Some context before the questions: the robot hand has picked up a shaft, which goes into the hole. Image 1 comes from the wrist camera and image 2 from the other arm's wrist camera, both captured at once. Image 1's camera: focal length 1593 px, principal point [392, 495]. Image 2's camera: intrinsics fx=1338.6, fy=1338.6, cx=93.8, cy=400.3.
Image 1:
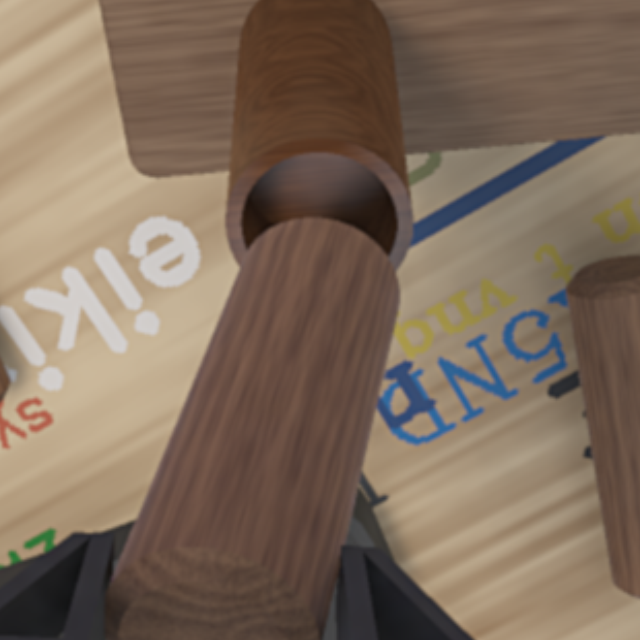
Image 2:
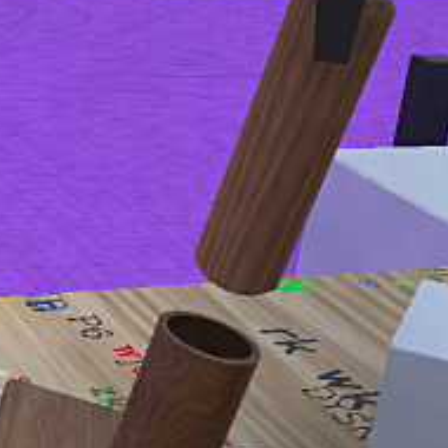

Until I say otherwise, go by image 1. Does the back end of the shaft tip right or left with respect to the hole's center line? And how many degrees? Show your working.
Tip at [321, 283]
50 mm back along its center line: [235, 553]
If it were straight, that would be at [327, 561]
The difference has a component of 91.8 px left
At about 11.23 px/mm, that's 91.8 / 11.23 = 8.2 mm
Its back end leans asin(8.2 / 50) = 9° that way, so its tip points right
=> left, 9 deg
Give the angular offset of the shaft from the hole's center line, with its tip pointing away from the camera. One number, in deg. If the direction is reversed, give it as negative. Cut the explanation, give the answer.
1
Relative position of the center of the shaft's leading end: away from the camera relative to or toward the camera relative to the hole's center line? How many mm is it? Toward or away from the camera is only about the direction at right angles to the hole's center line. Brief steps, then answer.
Image 1: tip at [321, 283], hole at [319, 225]
Image 2: tip at [233, 275], hole at [209, 336]
Let g be the gap along the axis, d the offset away from image 1's camera, and s the offset to the right in image 1
s ≈ 0.1 mm
In image 1 it looks 6.6 mm out along the axis: 0.46 g + 0.89 d = 6.6
In image 2 it looks 13.5 mm out along the axis: 0.93 g + 0.04 d + 0.36 s = 13.5
Solving: g = 14.5 mm, d = -0.1 mm
=> toward, 0.1 mm
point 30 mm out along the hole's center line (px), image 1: [322, 357]
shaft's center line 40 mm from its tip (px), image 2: [305, 99]
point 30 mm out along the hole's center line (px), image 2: [261, 206]
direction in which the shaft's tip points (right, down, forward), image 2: [-0.28, 0.77, 0.57]
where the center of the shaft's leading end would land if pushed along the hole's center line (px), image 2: [209, 336]
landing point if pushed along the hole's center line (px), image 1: [320, 224]
